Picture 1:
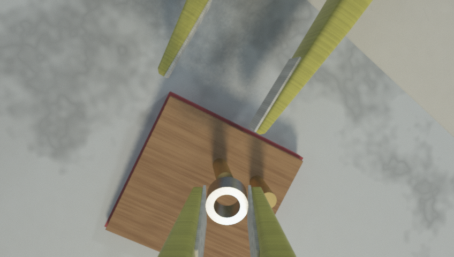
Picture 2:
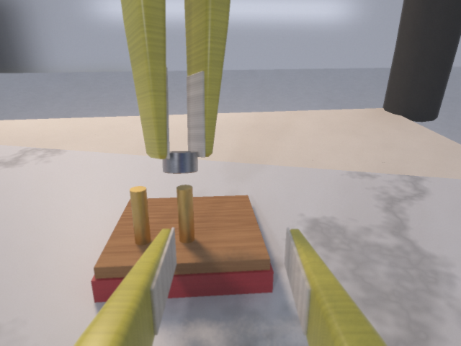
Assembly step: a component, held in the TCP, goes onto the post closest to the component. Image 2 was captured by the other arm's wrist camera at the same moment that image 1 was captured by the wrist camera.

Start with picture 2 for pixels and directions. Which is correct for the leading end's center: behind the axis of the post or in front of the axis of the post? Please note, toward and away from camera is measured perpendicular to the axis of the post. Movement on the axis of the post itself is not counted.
Behind
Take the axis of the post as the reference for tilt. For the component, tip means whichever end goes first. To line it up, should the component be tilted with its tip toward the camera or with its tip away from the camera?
Tilt it 12° with its tip away from the camera.
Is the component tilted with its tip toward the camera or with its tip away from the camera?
It's tilted 12° with its tip toward the camera.
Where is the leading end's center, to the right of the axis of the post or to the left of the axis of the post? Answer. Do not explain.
Left
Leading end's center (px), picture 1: [227, 194]
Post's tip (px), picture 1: [225, 180]
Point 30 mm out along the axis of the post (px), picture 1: [233, 205]
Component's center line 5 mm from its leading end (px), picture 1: [227, 200]
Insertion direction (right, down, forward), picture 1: [-0.11, -0.14, 0.98]
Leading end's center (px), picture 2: [180, 171]
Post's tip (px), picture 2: [184, 187]
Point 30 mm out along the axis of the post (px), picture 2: [181, 125]
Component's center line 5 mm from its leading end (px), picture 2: [180, 161]
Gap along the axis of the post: 6.9 mm
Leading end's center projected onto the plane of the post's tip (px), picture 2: [181, 185]
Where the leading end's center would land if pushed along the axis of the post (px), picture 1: [225, 189]
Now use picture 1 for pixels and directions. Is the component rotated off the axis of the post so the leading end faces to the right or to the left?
Right
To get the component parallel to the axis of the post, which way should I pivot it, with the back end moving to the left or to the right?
Right
